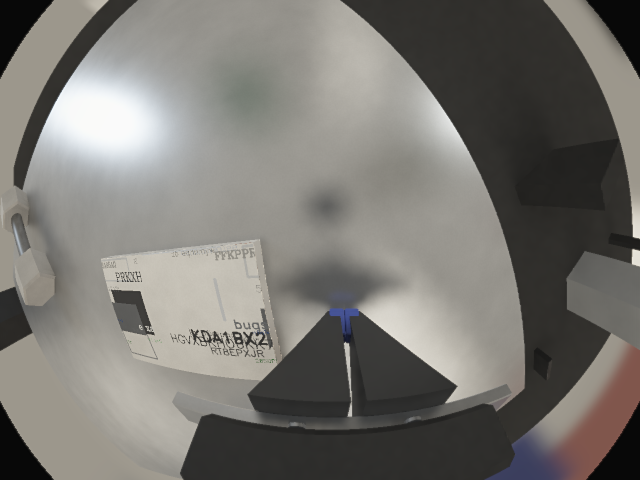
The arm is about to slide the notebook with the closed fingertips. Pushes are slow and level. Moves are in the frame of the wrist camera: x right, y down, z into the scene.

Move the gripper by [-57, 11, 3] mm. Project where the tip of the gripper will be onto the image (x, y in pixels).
[242, 326]

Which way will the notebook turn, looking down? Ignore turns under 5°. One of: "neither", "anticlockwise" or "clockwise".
neither

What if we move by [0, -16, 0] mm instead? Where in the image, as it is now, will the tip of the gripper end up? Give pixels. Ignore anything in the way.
[344, 284]

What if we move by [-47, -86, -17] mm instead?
[249, 141]
